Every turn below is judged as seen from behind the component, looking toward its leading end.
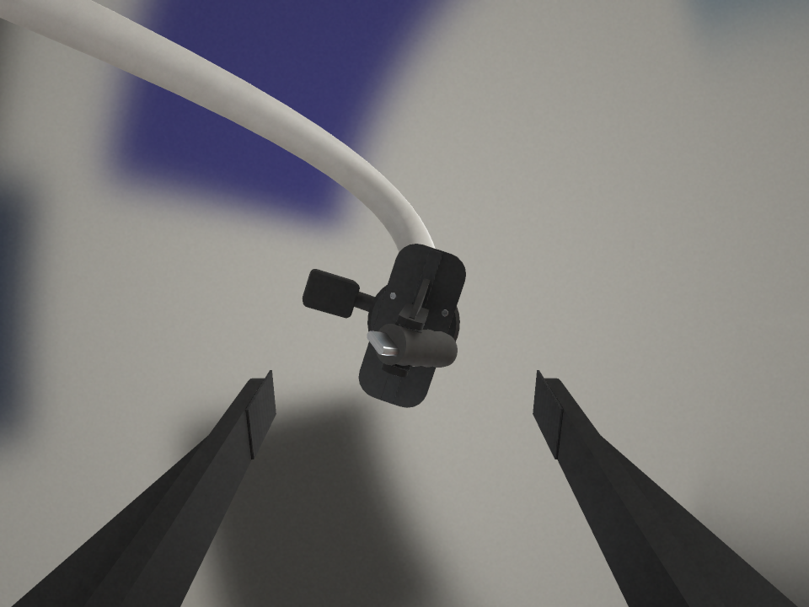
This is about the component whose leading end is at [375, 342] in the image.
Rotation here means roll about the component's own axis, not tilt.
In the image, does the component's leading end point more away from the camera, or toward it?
toward

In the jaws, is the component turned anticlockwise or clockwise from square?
anticlockwise
